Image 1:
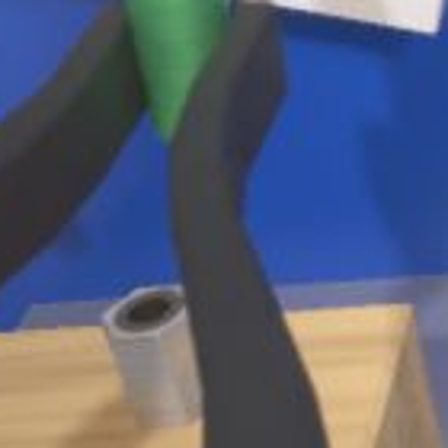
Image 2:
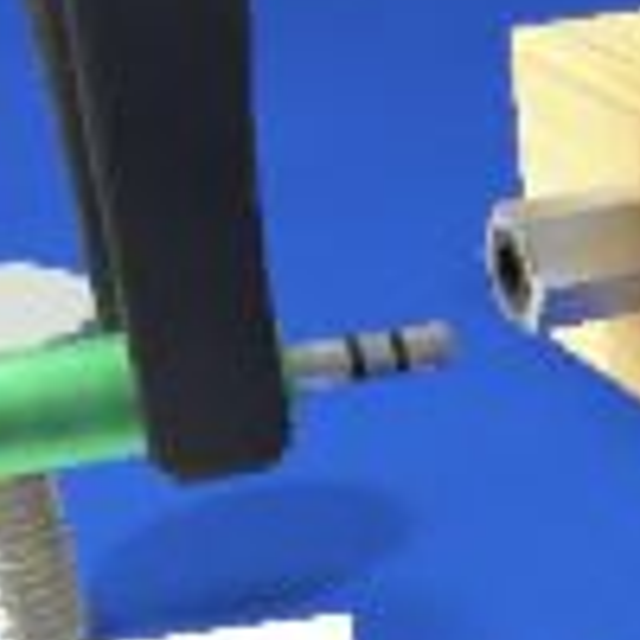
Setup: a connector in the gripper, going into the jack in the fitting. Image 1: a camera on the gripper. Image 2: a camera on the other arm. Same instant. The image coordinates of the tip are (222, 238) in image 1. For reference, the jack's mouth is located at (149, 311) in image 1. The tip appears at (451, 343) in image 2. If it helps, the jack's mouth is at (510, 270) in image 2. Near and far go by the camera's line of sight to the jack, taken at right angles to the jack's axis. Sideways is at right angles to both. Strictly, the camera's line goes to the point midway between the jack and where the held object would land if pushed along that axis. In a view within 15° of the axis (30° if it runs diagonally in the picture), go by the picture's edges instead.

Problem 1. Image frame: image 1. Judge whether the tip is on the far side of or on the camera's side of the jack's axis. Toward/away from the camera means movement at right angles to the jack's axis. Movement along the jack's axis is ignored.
far side
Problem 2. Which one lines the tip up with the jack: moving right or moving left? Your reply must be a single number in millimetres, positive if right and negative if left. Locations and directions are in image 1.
-8.8
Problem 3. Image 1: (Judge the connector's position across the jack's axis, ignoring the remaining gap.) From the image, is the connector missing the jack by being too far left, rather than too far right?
No
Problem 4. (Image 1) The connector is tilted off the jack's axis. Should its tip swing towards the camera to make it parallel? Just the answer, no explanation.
yes
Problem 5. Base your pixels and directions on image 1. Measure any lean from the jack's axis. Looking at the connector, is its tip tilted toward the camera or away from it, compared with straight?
away
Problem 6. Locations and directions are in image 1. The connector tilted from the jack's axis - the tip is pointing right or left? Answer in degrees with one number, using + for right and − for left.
-4
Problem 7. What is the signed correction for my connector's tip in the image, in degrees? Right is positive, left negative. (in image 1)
4°
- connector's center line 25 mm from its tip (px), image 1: (182, 22)
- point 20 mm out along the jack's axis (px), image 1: (91, 138)
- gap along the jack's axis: 3.1 mm
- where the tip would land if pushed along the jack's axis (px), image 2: (486, 336)
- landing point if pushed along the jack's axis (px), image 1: (229, 263)
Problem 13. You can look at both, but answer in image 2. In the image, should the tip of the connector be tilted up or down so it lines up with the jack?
up
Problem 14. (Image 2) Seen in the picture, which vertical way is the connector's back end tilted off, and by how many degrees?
Up, 3°
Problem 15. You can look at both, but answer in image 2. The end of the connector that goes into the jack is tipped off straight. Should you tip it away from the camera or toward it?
away
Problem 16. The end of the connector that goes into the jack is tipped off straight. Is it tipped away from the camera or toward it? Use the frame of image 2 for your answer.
toward
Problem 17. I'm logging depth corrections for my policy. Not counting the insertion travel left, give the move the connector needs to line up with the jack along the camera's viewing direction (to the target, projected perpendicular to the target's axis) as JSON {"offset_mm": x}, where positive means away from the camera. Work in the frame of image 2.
{"offset_mm": -8.5}
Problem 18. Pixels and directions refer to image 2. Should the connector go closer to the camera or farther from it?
Closer
